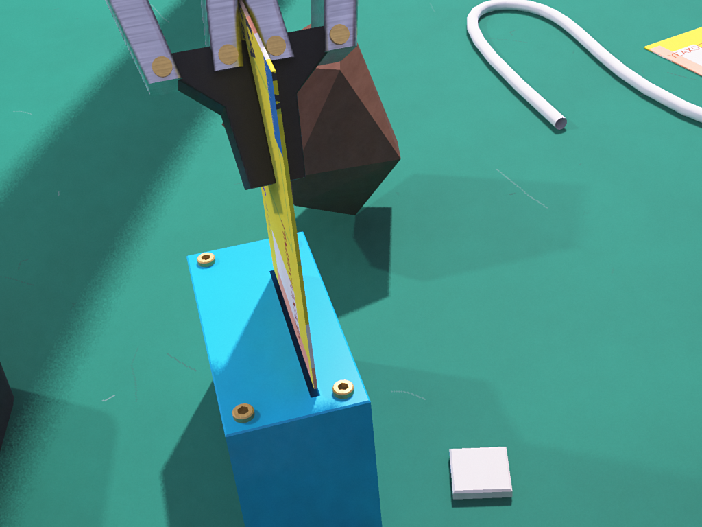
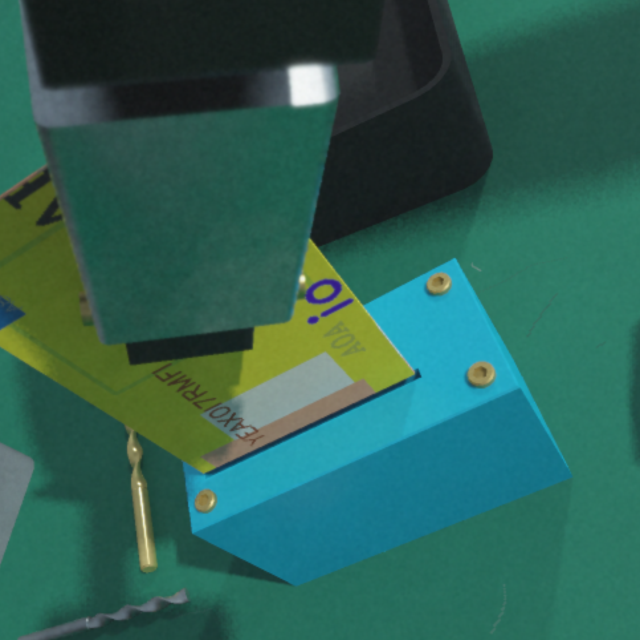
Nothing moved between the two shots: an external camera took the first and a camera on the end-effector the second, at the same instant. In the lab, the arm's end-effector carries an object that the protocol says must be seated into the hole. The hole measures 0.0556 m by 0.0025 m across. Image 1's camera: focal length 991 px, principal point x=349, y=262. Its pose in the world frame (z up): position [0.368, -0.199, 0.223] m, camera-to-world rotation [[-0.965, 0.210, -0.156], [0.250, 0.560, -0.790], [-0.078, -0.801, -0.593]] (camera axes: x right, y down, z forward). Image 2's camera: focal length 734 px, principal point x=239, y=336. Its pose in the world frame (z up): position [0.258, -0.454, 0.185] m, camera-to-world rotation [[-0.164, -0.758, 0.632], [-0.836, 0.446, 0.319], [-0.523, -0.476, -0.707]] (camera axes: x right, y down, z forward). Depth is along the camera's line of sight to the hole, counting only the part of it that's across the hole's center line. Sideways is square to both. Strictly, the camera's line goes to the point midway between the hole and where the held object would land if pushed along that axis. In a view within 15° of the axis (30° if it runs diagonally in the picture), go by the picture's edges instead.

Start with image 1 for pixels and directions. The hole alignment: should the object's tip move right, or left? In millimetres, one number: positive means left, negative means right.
0.5
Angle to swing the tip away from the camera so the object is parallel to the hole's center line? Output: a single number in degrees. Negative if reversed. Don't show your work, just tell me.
0
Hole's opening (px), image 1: x=292, y=328
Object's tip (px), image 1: x=293, y=323
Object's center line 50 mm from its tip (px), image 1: x=270, y=163
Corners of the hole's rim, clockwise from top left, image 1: x=269, y=271, x=277, y=269, x=320, y=395, x=310, y=397
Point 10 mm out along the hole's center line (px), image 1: x=288, y=299
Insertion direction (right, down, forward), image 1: [0.08, 0.80, 0.59]
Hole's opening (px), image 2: x=306, y=426
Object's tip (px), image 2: x=303, y=425
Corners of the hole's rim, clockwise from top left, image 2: x=204, y=469, x=418, y=368, x=421, y=377, x=205, y=478
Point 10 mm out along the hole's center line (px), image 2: x=285, y=407
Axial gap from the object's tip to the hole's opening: 1.6 mm
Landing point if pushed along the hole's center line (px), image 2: x=307, y=427
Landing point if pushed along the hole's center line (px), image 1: x=294, y=327
